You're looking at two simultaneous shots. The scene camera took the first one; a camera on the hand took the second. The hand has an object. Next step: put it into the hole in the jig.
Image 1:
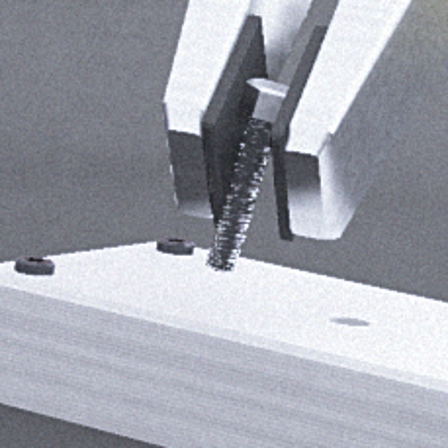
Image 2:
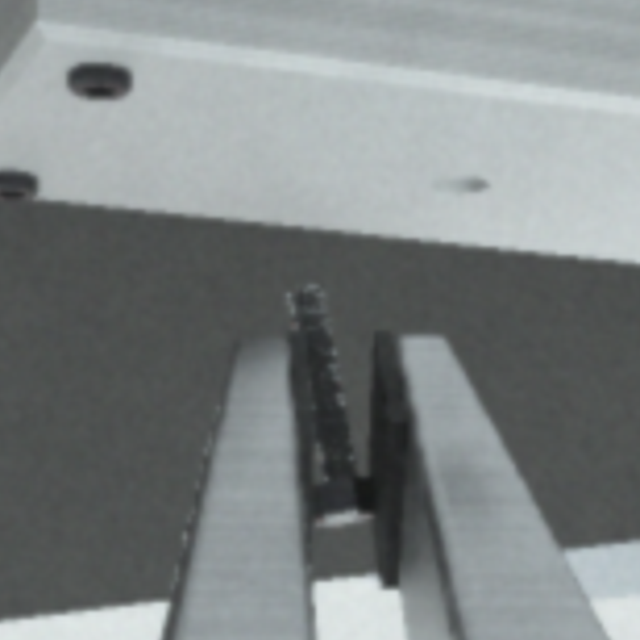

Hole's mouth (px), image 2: (459, 185)
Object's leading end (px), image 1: (219, 268)
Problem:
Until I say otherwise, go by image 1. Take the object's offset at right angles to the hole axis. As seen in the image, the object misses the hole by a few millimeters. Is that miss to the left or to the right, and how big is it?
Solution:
To the left, 13 mm
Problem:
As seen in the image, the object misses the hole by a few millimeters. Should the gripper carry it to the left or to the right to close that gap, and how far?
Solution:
To the right, 13 mm
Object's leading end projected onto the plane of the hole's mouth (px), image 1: (213, 322)
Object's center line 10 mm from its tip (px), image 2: (328, 415)
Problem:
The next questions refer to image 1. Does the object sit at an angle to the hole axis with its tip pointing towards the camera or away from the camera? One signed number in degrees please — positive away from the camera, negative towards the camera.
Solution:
+4
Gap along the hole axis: 5 mm
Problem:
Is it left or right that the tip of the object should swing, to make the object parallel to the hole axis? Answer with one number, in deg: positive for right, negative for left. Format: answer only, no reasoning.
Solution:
+11
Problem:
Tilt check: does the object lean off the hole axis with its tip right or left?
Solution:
Left
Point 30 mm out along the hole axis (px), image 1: (386, 13)
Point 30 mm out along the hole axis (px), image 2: (458, 597)
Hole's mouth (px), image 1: (349, 321)
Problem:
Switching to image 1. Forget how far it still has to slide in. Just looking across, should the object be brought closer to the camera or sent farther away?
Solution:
farther away
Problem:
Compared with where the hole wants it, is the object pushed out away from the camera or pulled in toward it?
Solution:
Pulled in
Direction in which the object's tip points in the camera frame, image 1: [-0.29, 0.90, 0.32]
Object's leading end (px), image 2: (305, 289)
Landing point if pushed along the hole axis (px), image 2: (306, 223)
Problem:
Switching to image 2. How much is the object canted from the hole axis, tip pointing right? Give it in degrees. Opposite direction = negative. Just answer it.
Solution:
-11
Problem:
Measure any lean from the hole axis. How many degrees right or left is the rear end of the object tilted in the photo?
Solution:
11° right.
